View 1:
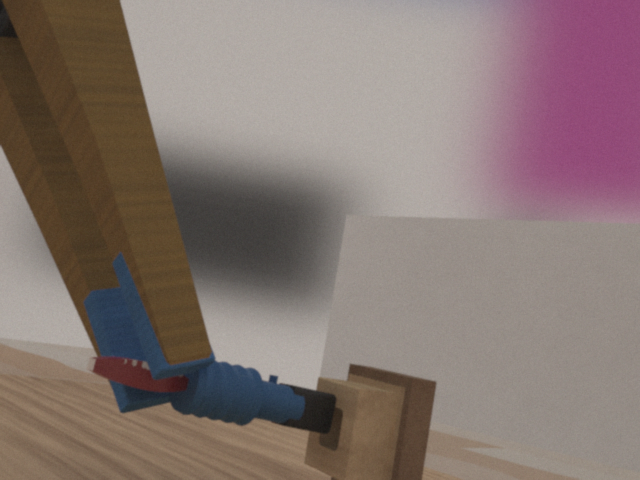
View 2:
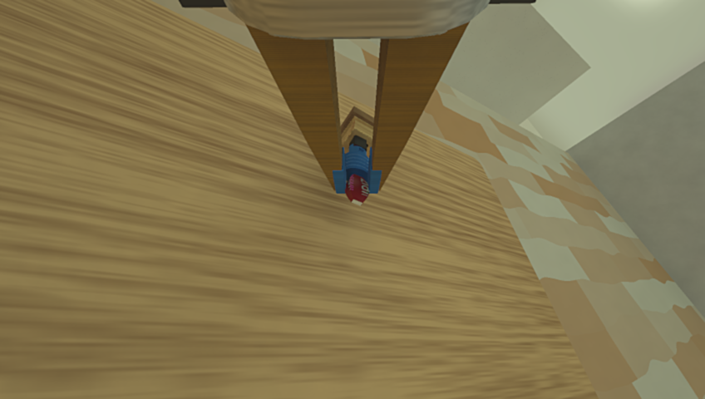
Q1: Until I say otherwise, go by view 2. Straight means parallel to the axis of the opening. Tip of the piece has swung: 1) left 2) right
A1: 1
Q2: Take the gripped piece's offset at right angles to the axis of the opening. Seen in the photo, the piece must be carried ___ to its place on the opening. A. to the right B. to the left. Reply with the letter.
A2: A
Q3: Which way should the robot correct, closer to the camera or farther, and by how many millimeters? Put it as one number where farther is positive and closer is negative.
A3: +4.6 mm
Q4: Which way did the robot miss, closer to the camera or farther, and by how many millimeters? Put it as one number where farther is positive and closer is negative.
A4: -4.6 mm
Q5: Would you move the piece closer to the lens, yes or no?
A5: No
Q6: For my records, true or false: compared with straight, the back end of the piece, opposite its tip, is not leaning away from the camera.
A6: True
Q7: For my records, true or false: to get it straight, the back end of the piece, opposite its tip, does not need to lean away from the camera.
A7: False
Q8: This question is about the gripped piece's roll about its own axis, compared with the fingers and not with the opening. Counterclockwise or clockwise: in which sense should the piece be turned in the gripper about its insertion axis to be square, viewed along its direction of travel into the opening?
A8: Counterclockwise
